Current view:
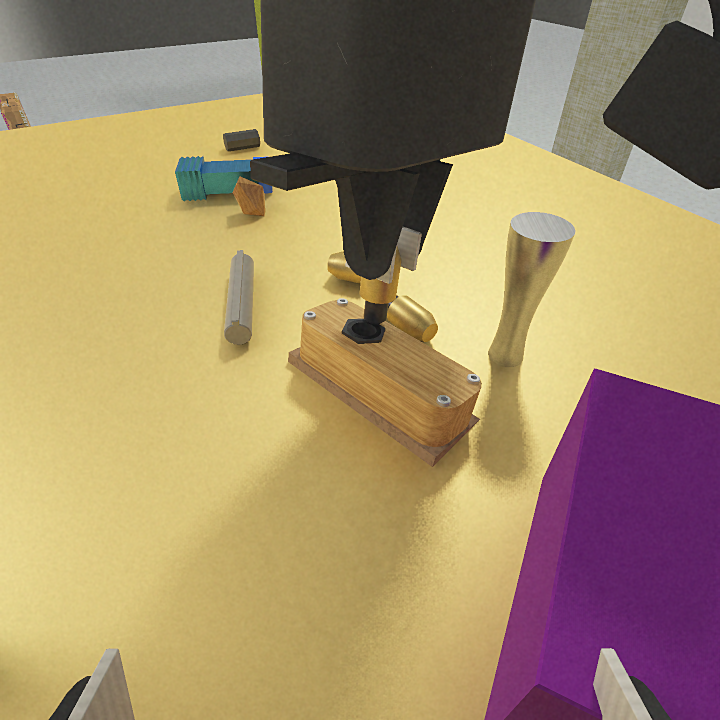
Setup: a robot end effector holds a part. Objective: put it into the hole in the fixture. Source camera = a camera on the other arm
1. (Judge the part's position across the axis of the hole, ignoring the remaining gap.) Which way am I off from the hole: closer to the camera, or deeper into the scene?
Deeper into the scene.

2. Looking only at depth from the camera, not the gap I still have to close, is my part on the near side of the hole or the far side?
It's on the far side.

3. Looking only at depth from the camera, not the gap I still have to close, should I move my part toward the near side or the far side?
Toward the near side.

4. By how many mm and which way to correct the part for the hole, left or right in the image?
4.3 mm left

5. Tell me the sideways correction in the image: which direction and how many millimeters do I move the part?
Left, 4.3 mm

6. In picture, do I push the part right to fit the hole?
No
